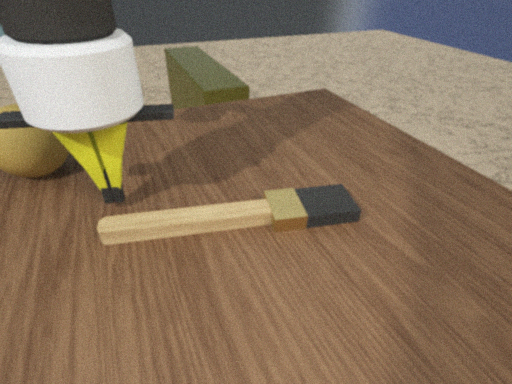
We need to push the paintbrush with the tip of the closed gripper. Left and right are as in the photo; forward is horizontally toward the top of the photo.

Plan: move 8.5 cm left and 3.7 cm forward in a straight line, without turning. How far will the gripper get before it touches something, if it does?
About 6.3 cm
